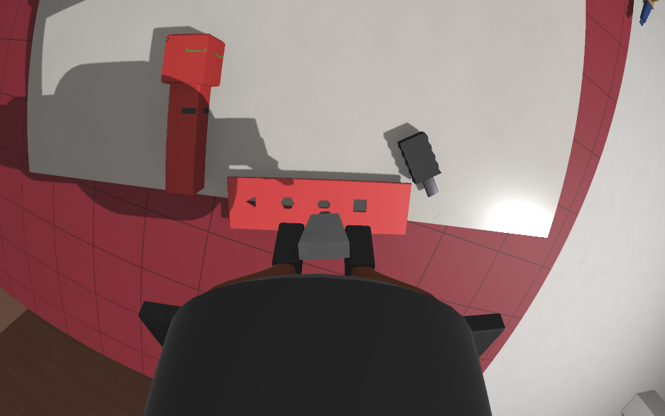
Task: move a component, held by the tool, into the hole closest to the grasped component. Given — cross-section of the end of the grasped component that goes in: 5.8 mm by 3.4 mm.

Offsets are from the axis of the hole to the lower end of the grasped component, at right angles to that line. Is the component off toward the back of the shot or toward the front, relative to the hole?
Toward the front

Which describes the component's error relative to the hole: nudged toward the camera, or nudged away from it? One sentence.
It's nudged toward the camera.

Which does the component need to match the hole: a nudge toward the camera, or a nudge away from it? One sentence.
It needs a nudge away from the camera.

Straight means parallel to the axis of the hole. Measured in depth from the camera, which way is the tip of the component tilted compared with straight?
Away from the camera

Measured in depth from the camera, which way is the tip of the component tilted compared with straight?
Away from the camera

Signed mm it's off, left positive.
-1 mm

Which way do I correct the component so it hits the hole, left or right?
left

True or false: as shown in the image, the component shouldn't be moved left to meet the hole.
False
